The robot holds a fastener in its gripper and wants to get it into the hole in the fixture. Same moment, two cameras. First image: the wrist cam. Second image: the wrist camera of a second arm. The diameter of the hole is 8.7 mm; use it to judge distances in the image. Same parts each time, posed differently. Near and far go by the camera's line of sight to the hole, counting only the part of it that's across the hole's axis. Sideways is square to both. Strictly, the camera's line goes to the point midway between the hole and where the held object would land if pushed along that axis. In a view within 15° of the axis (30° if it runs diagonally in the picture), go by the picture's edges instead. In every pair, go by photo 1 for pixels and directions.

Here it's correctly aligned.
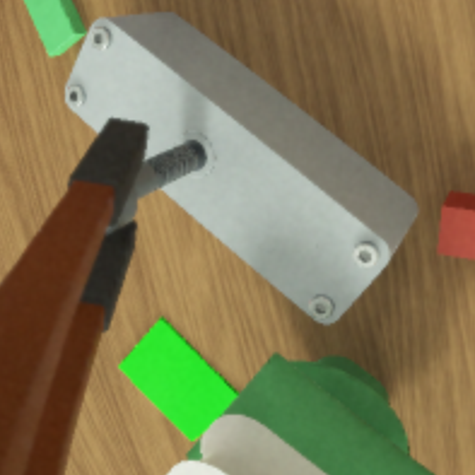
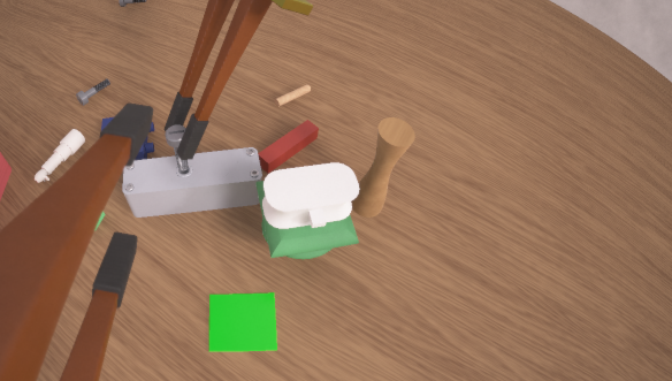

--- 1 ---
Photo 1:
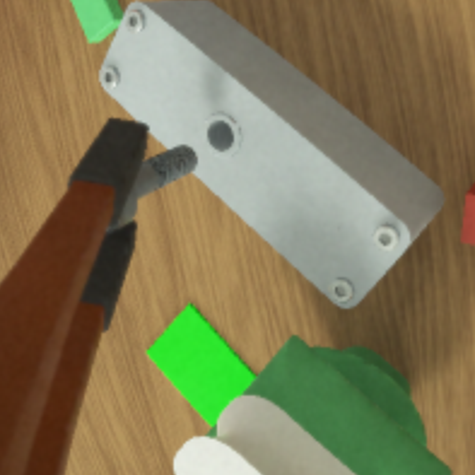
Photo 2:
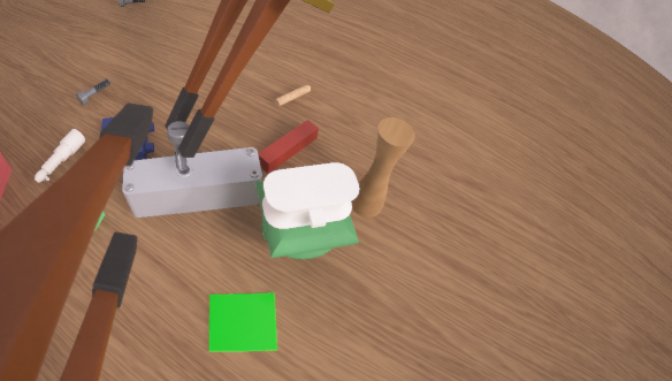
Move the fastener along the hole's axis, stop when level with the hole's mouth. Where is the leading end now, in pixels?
(210, 149)

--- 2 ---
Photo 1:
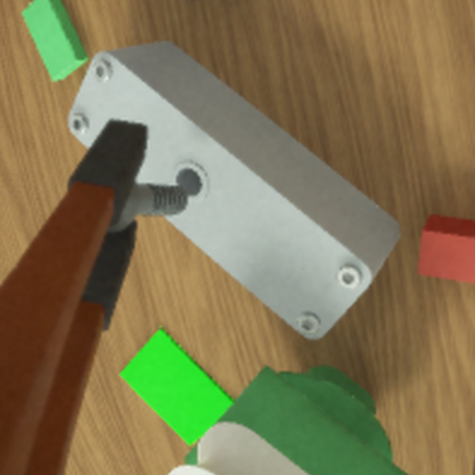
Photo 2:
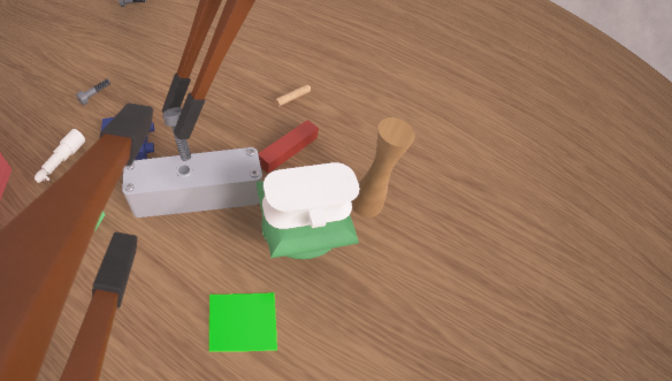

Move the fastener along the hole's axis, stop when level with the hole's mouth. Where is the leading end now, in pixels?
(199, 187)
